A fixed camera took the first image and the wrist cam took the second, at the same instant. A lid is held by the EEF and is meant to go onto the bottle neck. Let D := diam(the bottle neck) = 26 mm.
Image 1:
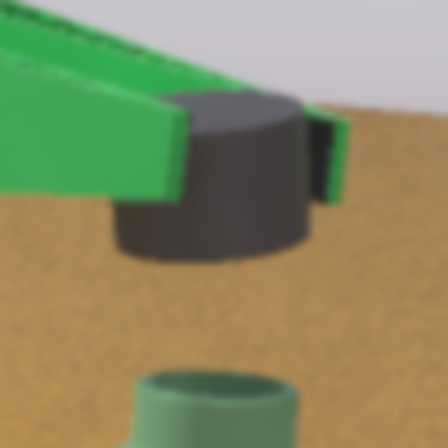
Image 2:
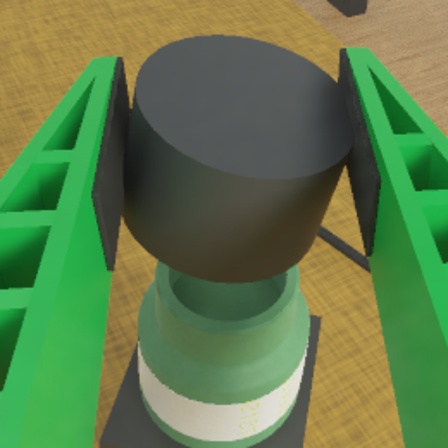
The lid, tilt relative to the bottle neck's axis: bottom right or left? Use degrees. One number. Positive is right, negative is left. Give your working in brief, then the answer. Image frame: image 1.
Bottom at (213, 239)
20 mm back along its center line: (205, 115)
If it were straight, that would be at (220, 113)
The difference has a component of 15.2 px left
At about 6.4 px/mm, that's 15.2 / 6.4 = 2.4 mm
Its rear end leans asin(2.4 / 20) = 7° that way, so its bottom points right
Final answer: 7
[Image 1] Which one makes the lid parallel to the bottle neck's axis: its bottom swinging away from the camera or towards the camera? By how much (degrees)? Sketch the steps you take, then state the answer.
If it were straight, the lid would be seen about 81° from end-on
It's seen about 76° from end-on
Its rear end leans 81 - 76 = 5° towards the camera, so its bottom points away from the camera
Final answer: 5 deg towards
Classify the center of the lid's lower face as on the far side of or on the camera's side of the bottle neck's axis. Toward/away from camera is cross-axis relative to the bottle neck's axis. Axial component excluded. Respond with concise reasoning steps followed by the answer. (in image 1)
Image 1: bottom at (213, 239), bottle neck at (218, 384)
Image 2: bottom at (220, 201), bottle neck at (228, 271)
Let g be the gap along the axis, d the offset away from image 1's camera, and s the offset to the right in image 1
s ≈ -2.0 mm
In image 1 it looks 22.7 mm out along the axis: 0.98 g + 0.19 d = 22.7
In image 2 it looks 10.4 mm out along the axis: 0.64 g - 0.56 d + 0.52 s = 10.4
Solving: g = 22.2 mm, d = 4.9 mm
Final answer: Far side
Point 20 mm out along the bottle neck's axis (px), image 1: (225, 258)
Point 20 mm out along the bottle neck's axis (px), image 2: (234, 190)
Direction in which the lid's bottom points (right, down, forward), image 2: [-0.24, 0.78, 0.58]
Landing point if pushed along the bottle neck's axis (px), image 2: (215, 293)
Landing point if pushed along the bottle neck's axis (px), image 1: (205, 377)
